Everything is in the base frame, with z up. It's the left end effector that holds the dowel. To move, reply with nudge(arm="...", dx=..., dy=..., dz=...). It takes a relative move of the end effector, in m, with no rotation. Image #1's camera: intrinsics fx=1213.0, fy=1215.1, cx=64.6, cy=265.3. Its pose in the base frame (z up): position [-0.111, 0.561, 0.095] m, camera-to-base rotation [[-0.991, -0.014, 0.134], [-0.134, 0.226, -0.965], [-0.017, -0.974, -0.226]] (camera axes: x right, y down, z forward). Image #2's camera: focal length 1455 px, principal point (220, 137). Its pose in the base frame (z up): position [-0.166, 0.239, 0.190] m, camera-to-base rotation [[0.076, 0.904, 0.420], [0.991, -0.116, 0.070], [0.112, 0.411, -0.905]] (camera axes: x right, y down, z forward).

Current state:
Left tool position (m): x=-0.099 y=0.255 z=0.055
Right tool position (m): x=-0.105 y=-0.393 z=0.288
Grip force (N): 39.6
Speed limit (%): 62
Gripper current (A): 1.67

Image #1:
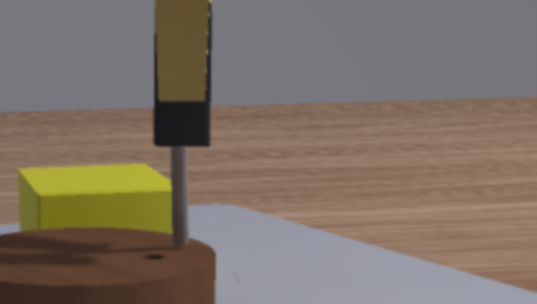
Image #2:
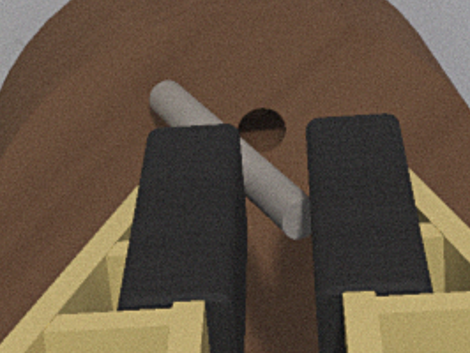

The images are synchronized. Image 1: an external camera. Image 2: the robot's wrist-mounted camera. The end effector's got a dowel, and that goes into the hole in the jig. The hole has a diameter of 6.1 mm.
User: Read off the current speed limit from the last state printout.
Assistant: 62%
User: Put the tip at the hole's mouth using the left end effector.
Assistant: nudge(arm="left", dx=0.007, dy=0.011, dz=-0.002)
